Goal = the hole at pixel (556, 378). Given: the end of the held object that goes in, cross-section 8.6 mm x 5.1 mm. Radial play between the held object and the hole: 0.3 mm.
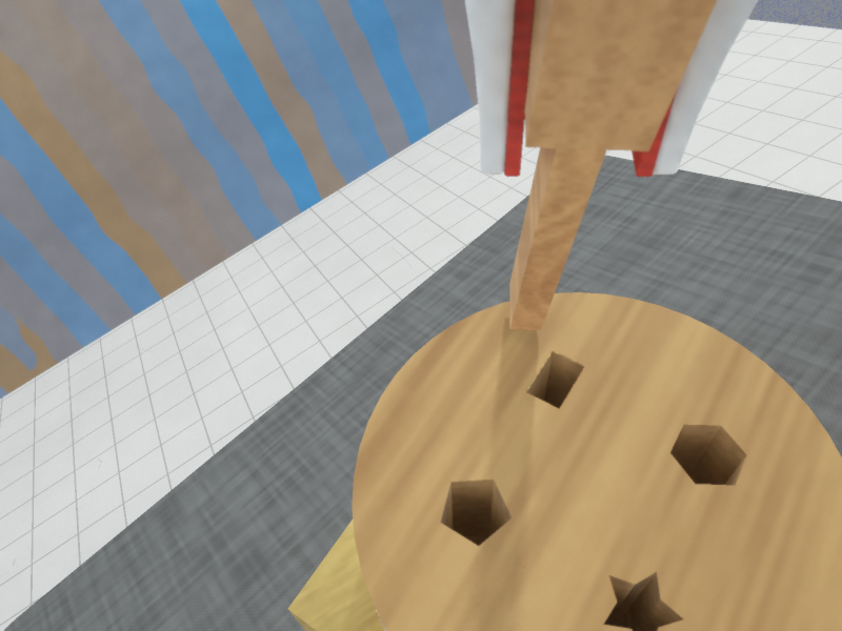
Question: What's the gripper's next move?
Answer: Swing the held object's rear end 5° left and 12° away from the camera, pivoting on its tip. Roll it 30° clockwise, as seen from its rear end. Shift the held object 6.7 mm right and 11.5 mm toward the camera. Then guide it straight in.
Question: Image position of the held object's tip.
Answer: (525, 306)
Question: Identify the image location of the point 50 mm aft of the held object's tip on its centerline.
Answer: (585, 94)
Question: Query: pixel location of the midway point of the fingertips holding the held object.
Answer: (574, 157)
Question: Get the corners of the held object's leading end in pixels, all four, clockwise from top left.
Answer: (509, 283), (540, 284), (541, 330), (509, 329)
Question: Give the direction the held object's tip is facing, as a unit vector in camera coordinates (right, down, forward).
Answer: [0.02, 0.41, 0.91]
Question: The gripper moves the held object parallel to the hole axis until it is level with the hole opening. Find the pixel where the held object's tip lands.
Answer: (524, 316)
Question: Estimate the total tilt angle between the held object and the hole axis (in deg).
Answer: 13°
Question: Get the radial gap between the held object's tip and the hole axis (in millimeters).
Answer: 13.3 mm
